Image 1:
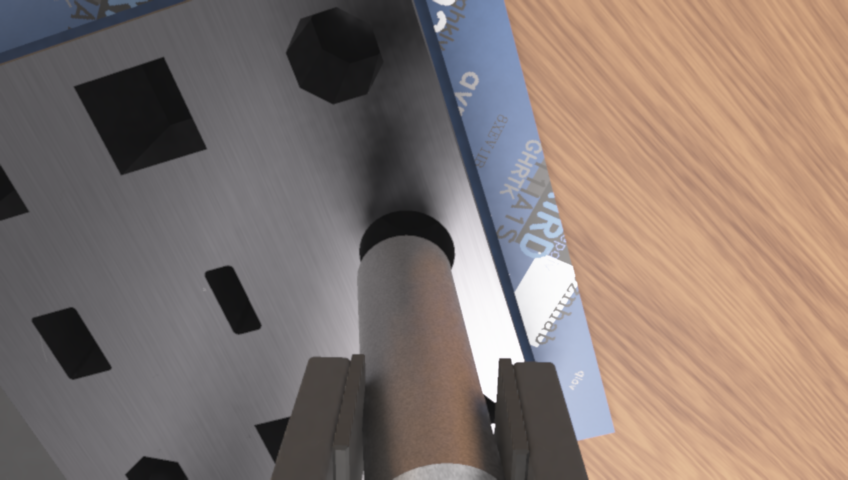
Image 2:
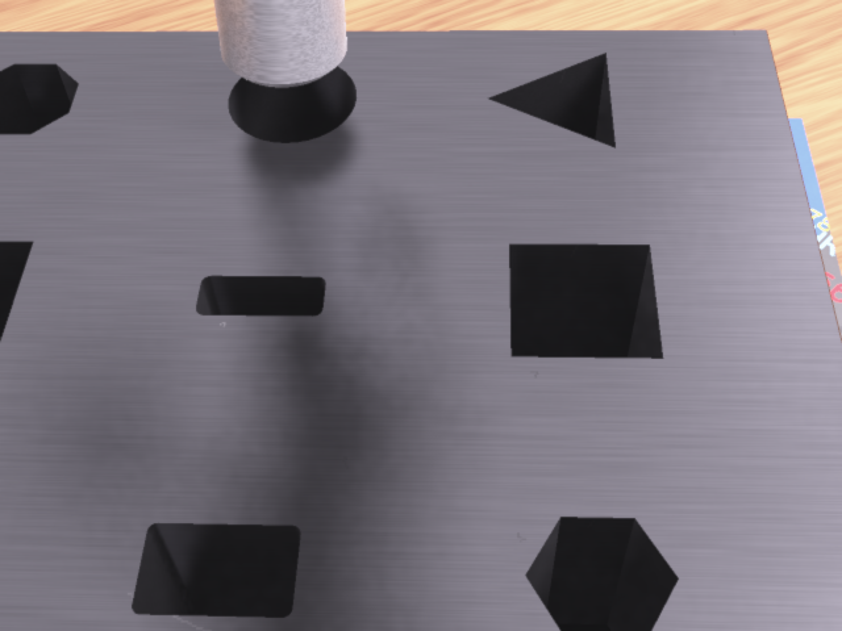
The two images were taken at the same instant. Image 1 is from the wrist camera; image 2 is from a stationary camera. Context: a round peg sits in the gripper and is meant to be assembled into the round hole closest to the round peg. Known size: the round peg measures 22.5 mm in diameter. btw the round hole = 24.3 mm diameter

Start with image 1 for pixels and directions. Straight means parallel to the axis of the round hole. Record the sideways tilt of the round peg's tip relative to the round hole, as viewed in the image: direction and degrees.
Left, 6°

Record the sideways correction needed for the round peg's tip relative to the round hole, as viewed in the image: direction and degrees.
Right, 6°

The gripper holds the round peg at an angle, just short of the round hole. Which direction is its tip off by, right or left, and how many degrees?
Left, 6 degrees
